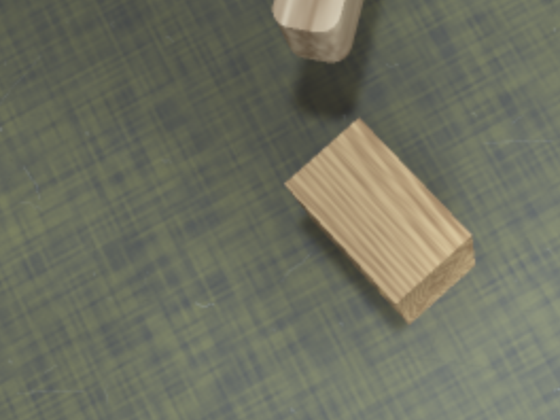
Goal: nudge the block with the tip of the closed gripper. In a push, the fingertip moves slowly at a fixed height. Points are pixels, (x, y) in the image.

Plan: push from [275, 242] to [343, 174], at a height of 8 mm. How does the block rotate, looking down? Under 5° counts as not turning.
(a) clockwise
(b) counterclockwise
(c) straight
a
